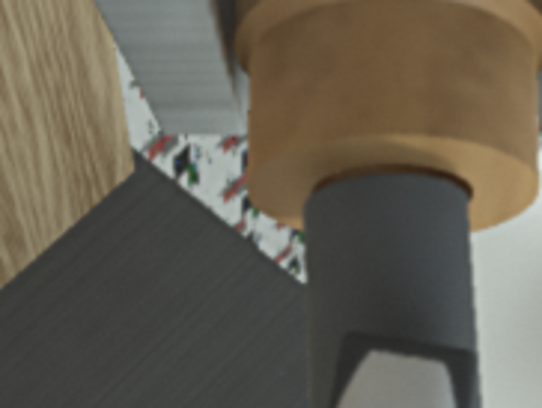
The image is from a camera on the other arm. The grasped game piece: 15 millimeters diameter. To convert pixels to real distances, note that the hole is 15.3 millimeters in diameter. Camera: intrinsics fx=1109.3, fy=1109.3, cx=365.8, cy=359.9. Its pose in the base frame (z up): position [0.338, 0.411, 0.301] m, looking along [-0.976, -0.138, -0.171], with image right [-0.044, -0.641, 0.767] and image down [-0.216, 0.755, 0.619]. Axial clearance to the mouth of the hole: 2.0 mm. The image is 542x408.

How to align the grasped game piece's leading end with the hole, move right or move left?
Right
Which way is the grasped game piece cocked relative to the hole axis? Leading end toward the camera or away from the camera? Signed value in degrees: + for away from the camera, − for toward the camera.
-1
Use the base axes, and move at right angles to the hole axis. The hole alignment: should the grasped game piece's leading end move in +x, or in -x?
-x
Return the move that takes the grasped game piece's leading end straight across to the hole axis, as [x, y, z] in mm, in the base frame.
[-3.7, -0.4, 0.5]
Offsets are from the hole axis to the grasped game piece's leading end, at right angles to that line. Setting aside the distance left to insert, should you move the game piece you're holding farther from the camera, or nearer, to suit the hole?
Farther
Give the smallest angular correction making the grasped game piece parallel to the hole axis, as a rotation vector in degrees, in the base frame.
[-3, 0, 0]
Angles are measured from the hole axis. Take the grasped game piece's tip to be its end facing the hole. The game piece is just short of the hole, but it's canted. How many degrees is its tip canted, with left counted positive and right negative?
+3°
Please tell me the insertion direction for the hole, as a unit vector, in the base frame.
[0.00, -0.77, -0.64]
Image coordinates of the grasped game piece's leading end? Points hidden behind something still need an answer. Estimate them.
x=385, y=201
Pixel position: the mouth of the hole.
x=392, y=195
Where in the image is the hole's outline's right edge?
x=473, y=194
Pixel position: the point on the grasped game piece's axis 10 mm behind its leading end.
x=390, y=308
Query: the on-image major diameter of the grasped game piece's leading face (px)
155
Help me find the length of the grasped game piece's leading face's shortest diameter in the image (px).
53
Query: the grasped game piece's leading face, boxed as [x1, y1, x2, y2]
[307, 172, 462, 226]
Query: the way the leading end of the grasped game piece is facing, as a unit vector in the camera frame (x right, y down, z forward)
[-0.05, -0.98, 0.21]
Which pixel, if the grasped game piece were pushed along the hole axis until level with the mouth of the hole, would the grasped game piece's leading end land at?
x=385, y=180
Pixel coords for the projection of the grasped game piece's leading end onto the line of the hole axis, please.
x=392, y=215
